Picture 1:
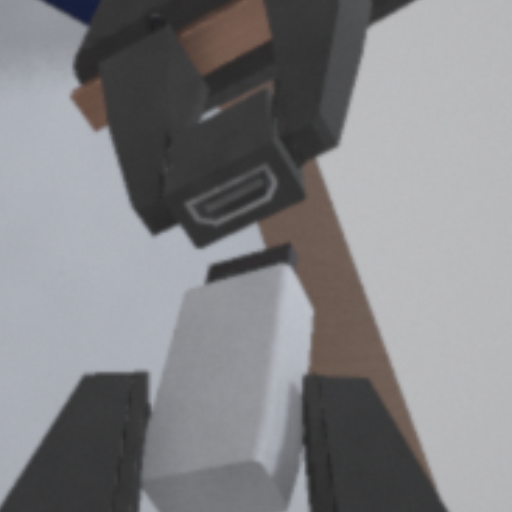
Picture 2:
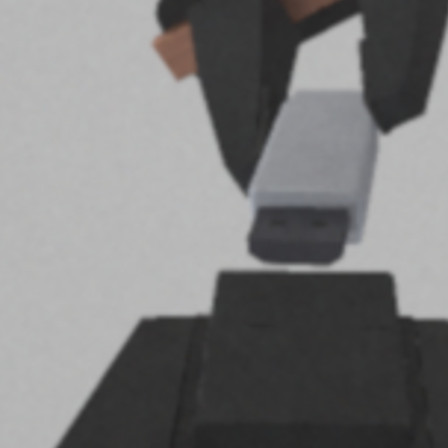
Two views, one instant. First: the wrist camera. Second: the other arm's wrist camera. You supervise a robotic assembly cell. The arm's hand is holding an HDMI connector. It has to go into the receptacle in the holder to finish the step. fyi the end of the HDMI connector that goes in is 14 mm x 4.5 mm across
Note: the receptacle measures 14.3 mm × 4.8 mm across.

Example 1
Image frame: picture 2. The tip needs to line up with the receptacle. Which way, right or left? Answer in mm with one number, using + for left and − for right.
-2
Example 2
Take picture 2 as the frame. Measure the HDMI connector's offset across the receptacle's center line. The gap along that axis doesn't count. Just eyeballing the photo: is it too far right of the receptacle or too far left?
It's too far left.
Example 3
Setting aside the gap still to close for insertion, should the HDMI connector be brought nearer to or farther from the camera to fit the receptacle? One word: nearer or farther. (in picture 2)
nearer
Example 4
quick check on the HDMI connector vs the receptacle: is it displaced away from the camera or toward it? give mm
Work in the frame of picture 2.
away from the camera, 4 mm
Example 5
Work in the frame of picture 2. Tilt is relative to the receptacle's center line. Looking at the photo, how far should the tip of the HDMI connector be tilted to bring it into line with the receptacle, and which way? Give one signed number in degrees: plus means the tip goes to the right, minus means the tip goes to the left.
9°
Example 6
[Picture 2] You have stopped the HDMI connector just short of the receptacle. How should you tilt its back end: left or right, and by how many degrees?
Left, 9°
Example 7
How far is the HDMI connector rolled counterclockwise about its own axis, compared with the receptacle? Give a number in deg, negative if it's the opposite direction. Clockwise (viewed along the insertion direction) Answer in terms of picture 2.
-5
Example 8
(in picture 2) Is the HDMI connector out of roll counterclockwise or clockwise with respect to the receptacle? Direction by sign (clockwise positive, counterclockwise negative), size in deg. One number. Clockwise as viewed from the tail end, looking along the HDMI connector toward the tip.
+5
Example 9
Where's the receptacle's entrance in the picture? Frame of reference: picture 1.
[234, 198]
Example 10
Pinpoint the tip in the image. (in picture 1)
[255, 263]
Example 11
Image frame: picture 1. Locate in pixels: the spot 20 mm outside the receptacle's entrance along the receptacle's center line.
[234, 263]
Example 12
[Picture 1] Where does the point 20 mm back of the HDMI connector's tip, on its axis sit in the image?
[239, 353]
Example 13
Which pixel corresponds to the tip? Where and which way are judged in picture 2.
[294, 253]
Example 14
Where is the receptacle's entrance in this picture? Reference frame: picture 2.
[305, 310]
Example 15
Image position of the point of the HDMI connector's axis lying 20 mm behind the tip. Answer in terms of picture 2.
[316, 179]
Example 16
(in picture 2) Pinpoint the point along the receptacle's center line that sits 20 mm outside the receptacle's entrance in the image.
[307, 217]
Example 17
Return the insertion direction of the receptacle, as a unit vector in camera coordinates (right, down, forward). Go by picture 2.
[0.01, 0.46, -0.89]
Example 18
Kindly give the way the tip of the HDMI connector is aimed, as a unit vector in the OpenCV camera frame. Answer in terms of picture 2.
[-0.14, 0.46, -0.88]
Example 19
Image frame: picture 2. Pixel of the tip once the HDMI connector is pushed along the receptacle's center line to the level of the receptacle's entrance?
[291, 332]
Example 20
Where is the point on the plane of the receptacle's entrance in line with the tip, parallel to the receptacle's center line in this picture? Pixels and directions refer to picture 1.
[253, 210]
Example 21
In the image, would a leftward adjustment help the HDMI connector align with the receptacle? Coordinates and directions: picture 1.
Yes
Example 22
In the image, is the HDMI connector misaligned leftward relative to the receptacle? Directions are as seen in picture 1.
No
